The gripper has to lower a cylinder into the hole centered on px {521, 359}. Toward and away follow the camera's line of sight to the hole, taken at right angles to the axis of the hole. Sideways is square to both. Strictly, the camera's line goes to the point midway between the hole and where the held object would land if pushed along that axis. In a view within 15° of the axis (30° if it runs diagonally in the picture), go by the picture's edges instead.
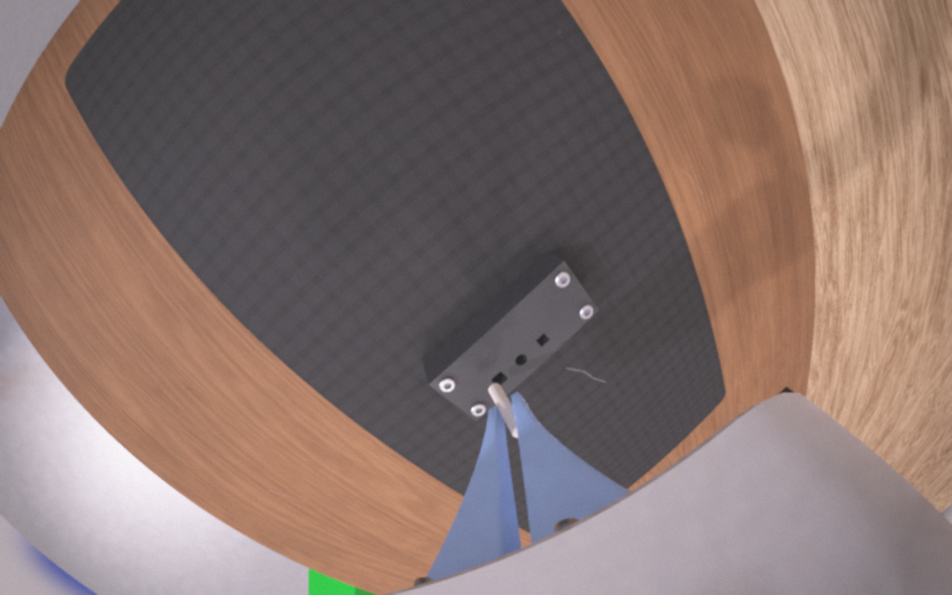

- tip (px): [494, 388]
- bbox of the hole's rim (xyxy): [515, 354, 527, 365]
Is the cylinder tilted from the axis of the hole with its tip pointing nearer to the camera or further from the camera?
further
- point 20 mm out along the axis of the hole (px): [539, 383]
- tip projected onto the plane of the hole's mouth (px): [488, 377]
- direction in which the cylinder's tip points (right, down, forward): [-0.25, -0.29, 0.92]
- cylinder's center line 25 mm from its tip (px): [514, 423]
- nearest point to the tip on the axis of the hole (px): [529, 370]
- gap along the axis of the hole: 9.0 mm
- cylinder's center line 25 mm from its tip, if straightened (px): [515, 425]
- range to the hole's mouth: 16.2 cm
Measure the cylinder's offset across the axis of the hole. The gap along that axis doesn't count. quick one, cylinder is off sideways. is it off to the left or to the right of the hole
to the left
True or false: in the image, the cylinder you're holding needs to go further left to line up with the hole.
False
